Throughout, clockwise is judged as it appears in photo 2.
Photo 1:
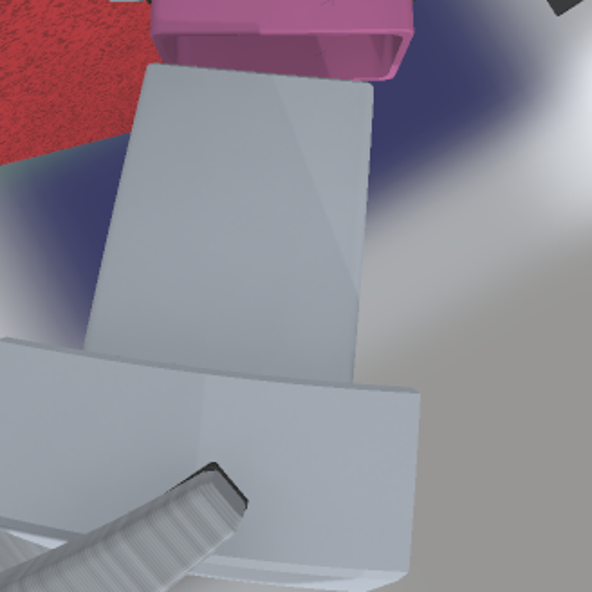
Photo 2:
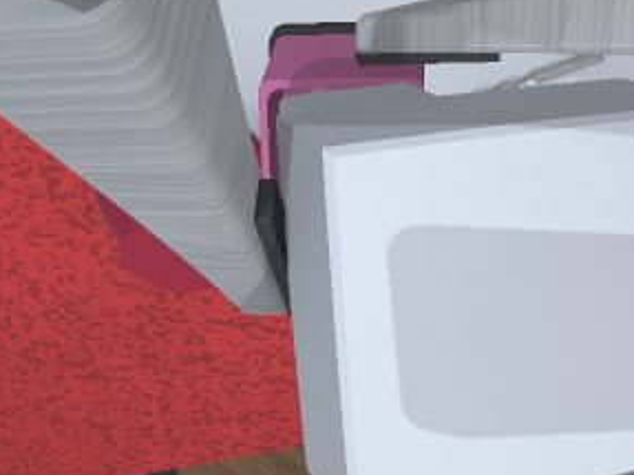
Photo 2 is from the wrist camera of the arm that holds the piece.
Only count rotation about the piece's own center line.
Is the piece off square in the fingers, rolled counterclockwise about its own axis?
yes

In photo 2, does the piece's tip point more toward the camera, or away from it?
away
